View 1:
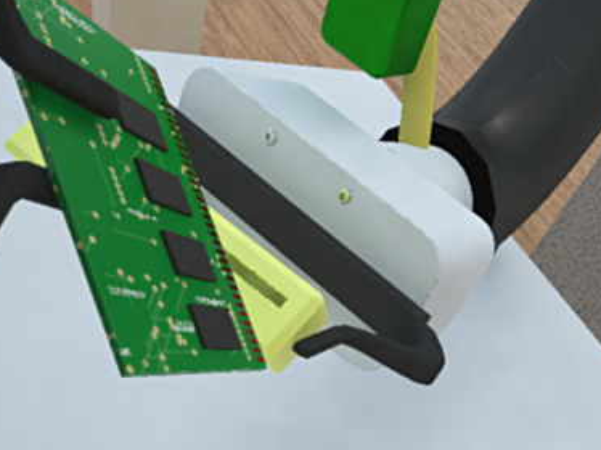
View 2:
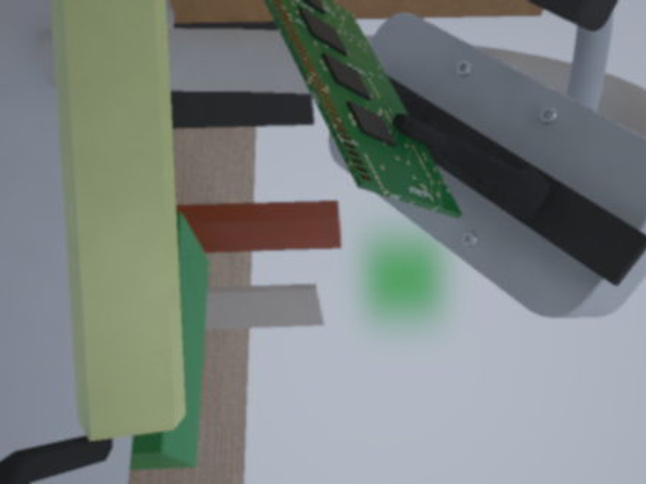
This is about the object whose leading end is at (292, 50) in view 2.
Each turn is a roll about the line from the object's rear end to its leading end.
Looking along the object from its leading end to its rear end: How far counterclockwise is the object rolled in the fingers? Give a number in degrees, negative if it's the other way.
-23

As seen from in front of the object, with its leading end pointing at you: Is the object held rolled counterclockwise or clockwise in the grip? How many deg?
23° clockwise

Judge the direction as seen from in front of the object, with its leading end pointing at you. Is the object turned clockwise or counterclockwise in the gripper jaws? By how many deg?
23° clockwise
